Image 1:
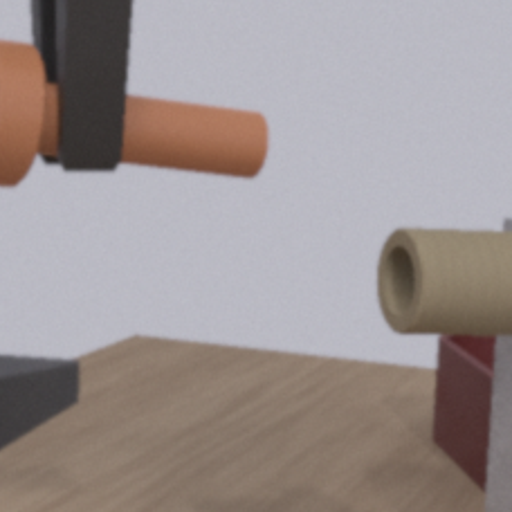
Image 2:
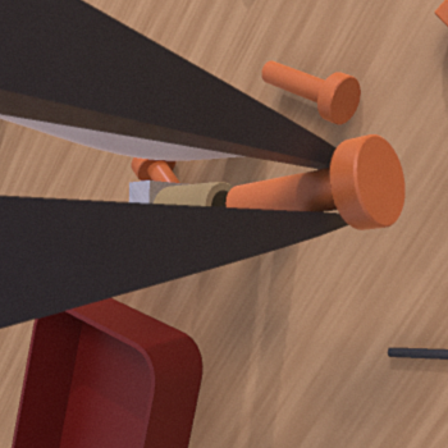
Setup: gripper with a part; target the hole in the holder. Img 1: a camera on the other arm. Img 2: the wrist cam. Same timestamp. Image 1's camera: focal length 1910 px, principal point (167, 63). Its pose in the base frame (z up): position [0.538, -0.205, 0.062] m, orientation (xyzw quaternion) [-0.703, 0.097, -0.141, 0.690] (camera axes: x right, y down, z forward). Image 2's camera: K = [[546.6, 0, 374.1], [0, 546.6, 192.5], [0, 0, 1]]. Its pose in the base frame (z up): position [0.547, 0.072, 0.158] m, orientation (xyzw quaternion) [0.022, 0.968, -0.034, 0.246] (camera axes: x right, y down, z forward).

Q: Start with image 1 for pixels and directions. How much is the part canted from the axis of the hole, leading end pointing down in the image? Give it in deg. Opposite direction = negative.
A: +4

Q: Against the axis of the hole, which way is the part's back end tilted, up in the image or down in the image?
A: up

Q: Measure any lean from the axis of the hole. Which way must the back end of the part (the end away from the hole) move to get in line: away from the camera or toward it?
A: Away from the camera

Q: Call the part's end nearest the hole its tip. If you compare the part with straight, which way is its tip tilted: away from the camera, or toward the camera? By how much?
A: Away from the camera, 4 degrees
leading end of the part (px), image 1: (253, 145)
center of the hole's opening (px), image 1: (398, 280)
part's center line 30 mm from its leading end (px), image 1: (68, 121)
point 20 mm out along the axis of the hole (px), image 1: (279, 278)
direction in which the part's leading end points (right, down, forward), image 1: [0.91, 0.13, 0.40]
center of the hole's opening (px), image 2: (223, 207)
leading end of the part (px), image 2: (241, 204)
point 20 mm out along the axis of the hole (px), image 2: (273, 204)
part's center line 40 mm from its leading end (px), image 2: (366, 183)
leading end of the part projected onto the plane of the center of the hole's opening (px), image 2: (173, 209)
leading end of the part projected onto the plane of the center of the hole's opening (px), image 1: (403, 152)
